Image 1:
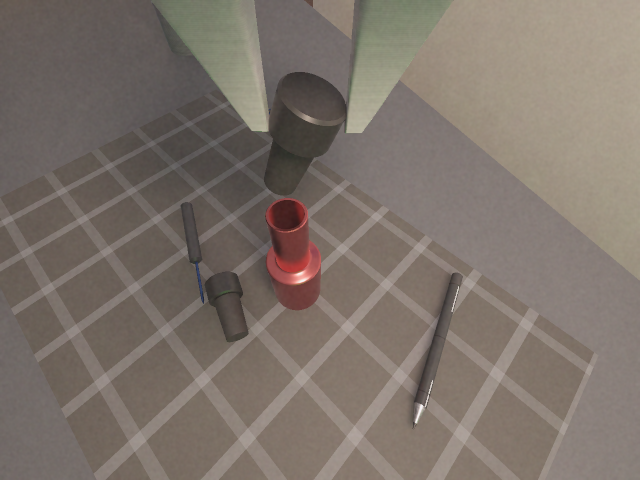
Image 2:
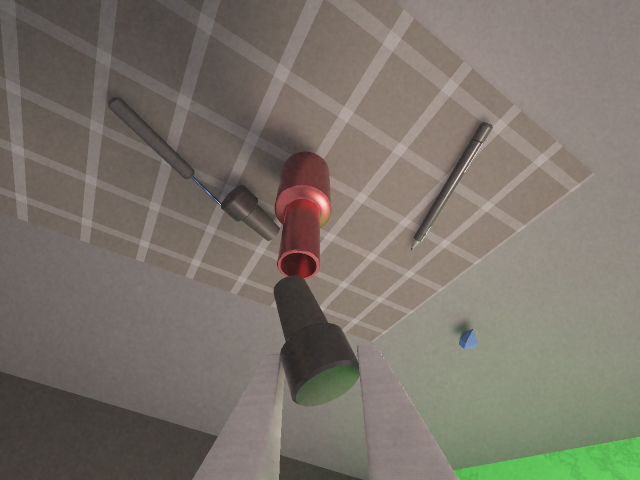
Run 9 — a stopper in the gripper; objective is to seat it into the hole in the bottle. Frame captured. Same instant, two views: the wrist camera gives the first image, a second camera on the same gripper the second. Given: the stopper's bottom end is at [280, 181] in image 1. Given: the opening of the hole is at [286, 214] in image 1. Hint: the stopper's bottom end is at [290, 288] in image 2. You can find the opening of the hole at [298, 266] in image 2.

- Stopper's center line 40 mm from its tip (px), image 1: [311, 103]
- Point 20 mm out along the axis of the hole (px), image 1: [282, 184]
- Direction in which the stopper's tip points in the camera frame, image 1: [-0.36, 0.45, 0.82]
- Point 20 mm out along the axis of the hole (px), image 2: [295, 300]
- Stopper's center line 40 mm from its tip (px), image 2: [325, 377]
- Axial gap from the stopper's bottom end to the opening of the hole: 16.9 mm
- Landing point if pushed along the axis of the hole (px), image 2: [292, 259]
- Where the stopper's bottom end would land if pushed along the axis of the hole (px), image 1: [284, 206]

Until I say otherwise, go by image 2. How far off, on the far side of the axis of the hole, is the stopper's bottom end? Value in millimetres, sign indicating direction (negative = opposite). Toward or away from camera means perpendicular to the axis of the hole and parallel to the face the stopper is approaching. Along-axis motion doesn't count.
-3.8

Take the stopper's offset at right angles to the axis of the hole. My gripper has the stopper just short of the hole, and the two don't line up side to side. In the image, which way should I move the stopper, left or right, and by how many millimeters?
Right, 2.8 mm

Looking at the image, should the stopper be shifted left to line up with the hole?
No

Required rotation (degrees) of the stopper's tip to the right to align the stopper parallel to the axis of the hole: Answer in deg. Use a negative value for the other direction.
20

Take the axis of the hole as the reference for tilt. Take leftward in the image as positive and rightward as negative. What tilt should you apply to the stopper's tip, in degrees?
-20°

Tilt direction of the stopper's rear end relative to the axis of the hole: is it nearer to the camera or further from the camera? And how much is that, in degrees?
Nearer, 5°

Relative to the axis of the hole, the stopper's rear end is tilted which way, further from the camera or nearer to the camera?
Nearer

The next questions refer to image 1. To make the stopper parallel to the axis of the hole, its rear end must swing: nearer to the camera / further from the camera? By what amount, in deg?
Further, 6°

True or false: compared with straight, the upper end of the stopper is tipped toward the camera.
True
